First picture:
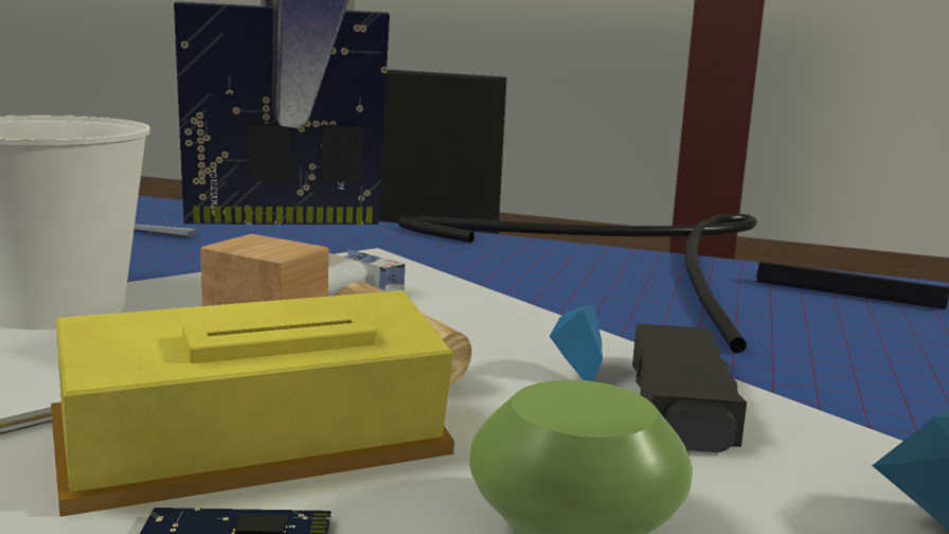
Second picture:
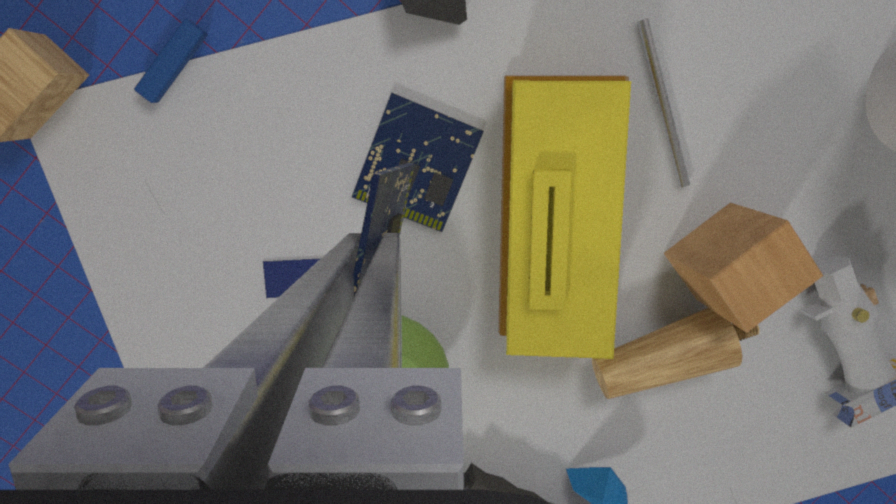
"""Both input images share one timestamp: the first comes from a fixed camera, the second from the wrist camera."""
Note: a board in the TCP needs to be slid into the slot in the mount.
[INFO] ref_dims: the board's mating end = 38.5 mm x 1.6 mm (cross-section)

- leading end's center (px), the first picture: [283, 223]
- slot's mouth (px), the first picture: [282, 327]
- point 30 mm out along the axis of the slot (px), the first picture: [286, 223]
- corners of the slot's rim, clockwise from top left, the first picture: [206, 332], [350, 319], [353, 322], [208, 336]
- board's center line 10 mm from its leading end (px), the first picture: [283, 177]
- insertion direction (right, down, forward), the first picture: [-0.12, 0.91, 0.40]
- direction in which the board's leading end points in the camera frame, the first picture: [-0.09, 0.89, 0.45]
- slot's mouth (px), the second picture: [549, 242]
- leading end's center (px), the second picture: [398, 231]
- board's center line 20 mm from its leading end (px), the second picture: [382, 243]
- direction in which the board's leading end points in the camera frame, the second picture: [0.12, -0.18, 0.98]
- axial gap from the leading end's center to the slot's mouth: 4.90 cm
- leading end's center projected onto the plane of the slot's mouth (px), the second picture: [420, 203]
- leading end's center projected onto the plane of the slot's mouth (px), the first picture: [274, 427]
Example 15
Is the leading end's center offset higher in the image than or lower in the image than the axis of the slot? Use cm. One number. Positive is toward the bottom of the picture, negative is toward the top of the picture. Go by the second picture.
-1.29
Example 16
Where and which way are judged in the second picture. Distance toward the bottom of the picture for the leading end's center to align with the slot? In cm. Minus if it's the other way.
1.29
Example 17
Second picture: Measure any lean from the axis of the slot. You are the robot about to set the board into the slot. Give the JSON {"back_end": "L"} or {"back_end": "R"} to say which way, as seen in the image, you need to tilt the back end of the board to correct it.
{"back_end": "R"}
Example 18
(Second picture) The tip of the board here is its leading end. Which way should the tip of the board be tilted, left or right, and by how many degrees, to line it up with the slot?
Left, 2 degrees
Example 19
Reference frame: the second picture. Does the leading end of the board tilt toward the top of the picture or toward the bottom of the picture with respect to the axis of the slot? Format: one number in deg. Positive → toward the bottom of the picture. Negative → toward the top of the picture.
2
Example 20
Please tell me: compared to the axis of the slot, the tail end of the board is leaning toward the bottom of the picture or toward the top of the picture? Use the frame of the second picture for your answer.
up
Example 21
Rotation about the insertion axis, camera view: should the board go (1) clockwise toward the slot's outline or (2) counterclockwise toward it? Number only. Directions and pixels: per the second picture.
2
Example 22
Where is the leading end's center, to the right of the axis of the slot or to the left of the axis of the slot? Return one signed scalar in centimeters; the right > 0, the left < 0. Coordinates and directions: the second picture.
-4.53
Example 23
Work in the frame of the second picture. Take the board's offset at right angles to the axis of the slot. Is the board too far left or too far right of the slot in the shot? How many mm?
Left, 45.3 mm
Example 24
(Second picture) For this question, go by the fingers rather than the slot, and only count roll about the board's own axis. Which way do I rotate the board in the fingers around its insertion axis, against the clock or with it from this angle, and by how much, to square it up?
Against the clock, 13°
